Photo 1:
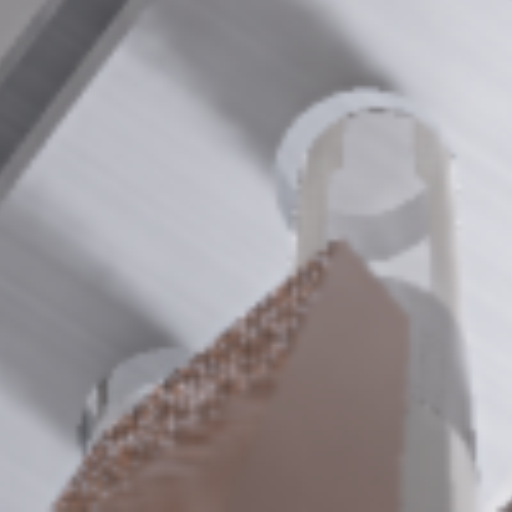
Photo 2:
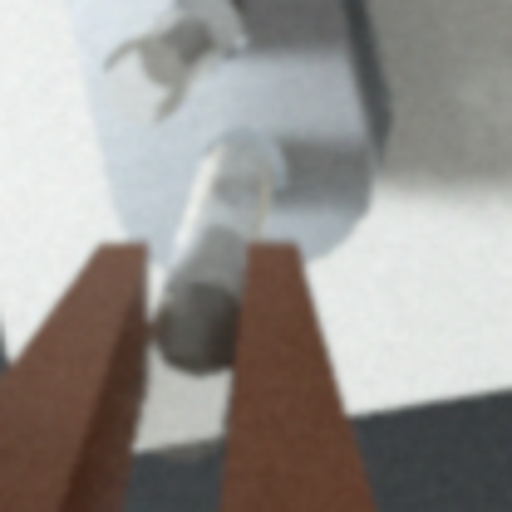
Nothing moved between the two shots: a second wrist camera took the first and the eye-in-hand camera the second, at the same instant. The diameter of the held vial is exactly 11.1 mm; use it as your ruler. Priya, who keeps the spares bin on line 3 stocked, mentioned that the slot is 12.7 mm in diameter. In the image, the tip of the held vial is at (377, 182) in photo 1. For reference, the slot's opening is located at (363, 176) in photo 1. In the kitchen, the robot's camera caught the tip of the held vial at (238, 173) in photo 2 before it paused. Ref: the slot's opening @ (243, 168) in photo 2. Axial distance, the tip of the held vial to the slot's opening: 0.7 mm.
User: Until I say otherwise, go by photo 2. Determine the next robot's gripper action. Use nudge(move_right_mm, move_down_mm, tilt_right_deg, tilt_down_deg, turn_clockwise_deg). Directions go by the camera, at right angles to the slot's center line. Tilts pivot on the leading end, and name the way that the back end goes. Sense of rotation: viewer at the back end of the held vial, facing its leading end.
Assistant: nudge(0.7, -0.6, -6, -2, 0)
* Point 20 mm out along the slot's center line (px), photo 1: (372, 306)
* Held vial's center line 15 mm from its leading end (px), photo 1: (376, 254)
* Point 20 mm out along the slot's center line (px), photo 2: (217, 210)
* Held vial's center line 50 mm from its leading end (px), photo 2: (202, 319)
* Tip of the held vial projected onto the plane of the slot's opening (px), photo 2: (239, 172)
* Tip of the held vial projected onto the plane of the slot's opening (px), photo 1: (377, 178)
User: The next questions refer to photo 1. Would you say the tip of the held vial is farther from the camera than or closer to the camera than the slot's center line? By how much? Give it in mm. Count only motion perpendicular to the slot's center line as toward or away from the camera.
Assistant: Farther, 0.2 mm
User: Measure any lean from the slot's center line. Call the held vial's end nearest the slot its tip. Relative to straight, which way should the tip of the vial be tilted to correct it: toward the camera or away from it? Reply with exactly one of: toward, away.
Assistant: toward
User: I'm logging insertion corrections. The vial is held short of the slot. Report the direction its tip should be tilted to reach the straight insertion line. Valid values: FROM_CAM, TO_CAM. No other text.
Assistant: TO_CAM
